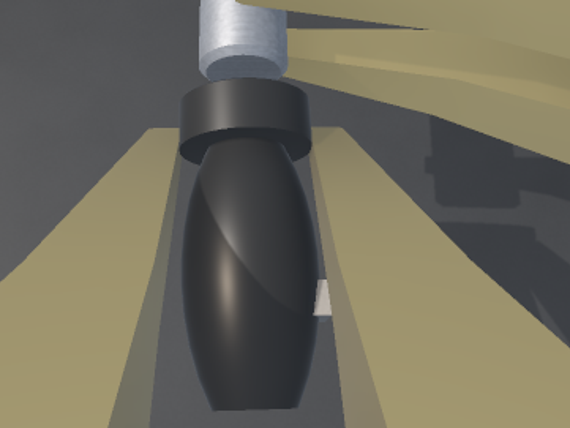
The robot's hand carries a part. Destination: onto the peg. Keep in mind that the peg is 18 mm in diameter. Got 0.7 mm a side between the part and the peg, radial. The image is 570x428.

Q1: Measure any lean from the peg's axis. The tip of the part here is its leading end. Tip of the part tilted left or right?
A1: Left

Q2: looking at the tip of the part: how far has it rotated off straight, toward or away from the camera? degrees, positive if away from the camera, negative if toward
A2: -3°

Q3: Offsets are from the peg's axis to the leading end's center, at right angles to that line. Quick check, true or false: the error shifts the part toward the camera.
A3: False

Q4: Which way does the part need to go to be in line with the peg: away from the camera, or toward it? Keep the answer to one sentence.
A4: It needs to go toward the camera.
